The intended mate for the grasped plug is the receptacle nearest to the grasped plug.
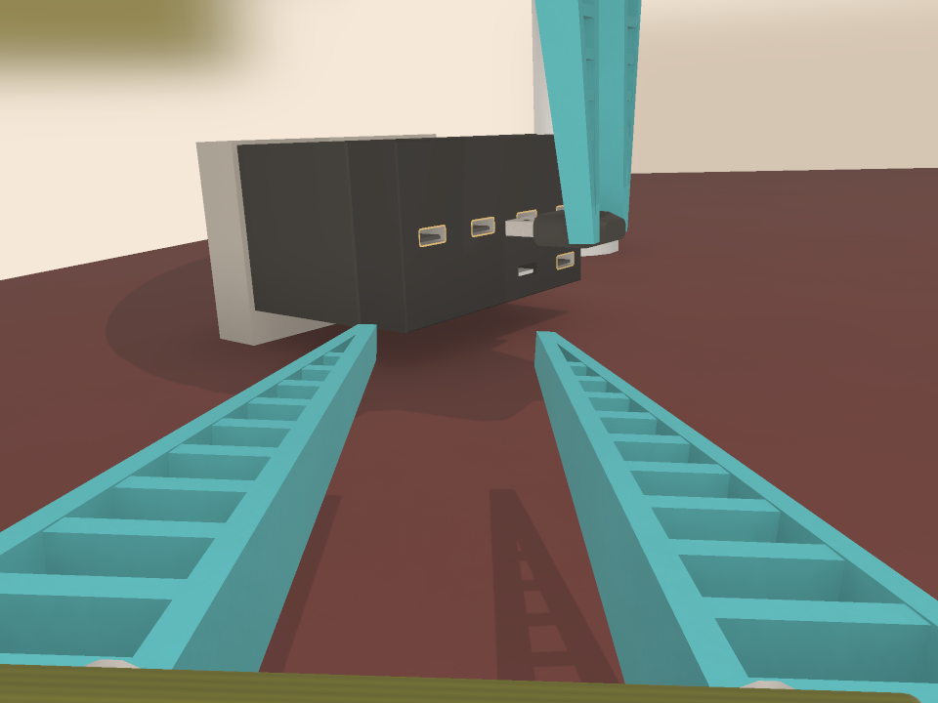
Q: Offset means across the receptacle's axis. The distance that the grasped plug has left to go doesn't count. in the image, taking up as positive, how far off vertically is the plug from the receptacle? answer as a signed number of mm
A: +4.5 mm
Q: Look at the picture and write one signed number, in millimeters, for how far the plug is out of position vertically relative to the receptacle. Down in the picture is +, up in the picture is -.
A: -4.5 mm
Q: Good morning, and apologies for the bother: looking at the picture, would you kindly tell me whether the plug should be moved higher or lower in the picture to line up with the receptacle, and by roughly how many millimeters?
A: Lower, by 4.5 mm
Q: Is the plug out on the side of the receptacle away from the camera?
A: Yes
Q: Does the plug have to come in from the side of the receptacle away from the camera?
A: Yes
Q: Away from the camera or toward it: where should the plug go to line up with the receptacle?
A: Toward it
